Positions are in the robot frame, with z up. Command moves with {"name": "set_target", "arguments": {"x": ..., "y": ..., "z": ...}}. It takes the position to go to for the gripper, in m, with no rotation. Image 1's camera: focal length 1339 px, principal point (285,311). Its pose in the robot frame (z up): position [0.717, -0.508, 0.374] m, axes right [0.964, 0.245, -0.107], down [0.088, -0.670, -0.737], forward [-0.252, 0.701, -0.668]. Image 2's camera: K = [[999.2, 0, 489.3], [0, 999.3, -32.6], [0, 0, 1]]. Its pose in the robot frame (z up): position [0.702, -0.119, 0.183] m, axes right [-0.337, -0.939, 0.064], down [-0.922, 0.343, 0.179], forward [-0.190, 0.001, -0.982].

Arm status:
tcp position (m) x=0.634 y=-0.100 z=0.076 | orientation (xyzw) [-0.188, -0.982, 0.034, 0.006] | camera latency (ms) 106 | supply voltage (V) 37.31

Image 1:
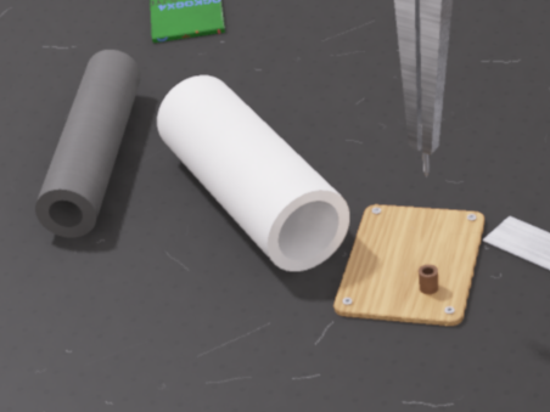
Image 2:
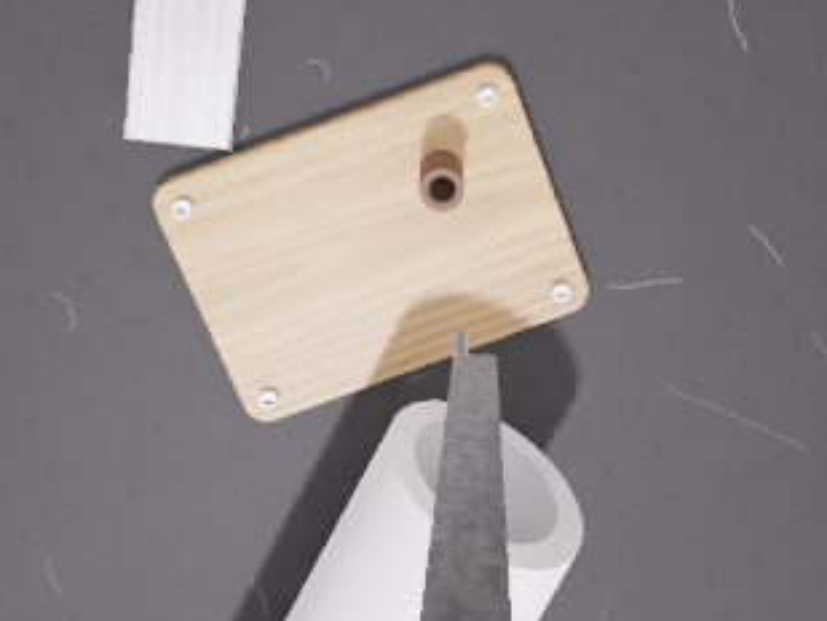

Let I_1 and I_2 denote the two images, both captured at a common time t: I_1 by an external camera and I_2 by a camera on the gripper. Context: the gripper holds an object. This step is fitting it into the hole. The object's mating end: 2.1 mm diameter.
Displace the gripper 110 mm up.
{"name": "set_target", "arguments": {"x": 0.634, "y": -0.100, "z": 0.186}}
